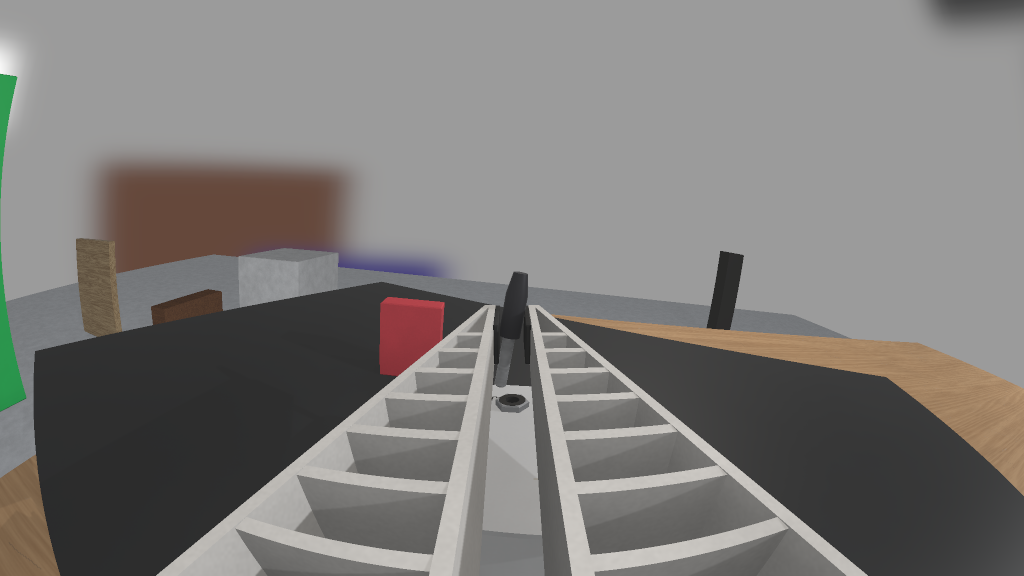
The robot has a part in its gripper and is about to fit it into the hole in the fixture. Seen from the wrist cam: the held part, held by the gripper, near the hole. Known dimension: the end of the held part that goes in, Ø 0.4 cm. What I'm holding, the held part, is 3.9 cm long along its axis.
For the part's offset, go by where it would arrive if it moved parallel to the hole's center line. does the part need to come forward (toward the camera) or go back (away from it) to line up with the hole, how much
forward, 9.9 mm
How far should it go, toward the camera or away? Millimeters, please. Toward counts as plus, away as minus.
+9.9 mm
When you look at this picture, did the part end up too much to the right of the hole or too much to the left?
left
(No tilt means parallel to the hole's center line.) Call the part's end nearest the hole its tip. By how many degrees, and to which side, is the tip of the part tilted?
10° to the left
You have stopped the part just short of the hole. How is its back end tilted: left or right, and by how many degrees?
Right, 10°
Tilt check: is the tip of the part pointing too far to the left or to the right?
left
